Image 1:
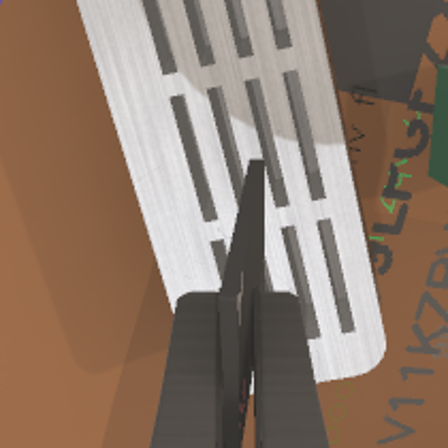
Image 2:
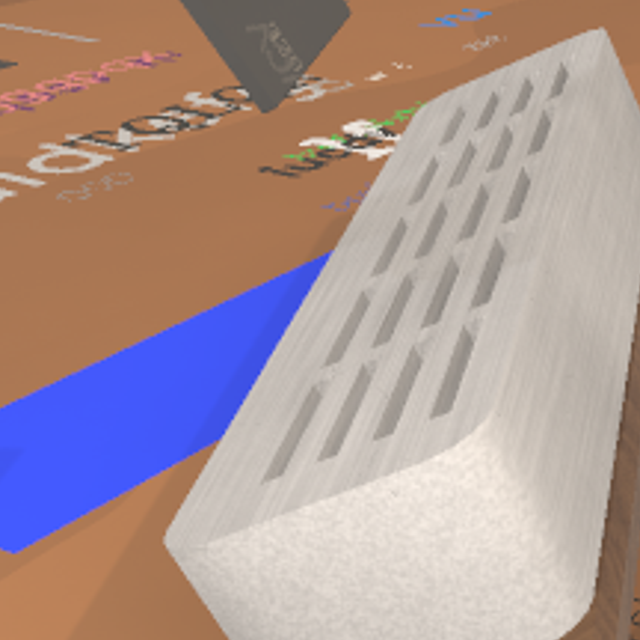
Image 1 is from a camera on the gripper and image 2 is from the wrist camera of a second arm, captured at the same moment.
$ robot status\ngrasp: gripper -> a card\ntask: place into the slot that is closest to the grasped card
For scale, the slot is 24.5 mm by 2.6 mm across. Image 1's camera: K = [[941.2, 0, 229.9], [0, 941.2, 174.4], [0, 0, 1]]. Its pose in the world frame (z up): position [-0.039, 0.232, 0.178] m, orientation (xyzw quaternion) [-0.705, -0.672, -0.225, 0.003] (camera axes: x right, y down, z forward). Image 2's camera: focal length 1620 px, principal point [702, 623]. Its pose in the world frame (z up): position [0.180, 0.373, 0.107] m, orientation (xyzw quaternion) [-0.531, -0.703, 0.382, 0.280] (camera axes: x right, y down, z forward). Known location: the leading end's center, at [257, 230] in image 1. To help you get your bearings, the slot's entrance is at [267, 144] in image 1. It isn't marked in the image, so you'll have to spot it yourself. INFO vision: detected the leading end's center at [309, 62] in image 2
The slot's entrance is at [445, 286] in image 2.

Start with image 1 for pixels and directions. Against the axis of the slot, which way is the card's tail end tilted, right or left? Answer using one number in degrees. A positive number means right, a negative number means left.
-5
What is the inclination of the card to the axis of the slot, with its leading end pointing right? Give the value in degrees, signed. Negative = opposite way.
5
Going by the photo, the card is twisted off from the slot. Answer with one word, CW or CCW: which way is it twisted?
CW
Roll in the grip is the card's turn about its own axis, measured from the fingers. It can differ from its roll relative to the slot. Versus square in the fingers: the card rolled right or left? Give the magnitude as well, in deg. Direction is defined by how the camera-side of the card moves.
0°
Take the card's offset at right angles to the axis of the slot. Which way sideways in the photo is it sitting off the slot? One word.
left
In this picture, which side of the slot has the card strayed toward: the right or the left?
It has strayed toward the left.
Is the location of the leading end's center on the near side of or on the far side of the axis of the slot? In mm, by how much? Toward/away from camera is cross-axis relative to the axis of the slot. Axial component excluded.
Far side, 1.4 mm
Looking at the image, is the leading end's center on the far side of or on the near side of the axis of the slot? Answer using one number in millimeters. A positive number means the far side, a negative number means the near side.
1.4
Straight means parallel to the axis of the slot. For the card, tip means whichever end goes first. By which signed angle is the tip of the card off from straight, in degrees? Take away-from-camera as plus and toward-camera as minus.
-6°
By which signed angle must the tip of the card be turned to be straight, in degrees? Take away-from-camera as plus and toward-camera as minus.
+6°
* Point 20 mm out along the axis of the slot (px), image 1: [266, 193]
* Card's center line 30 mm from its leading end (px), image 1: [232, 369]
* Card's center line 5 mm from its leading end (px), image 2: [282, 23]
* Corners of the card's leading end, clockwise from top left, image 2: [339, 20], [352, 13], [277, 108], [263, 115]
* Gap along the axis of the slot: 30.0 mm
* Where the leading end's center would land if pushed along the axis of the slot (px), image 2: [432, 294]
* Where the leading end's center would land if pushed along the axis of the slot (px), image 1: [260, 152]
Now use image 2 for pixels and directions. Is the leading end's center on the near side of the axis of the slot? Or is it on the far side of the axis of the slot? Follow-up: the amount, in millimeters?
Near side, 0.5 mm
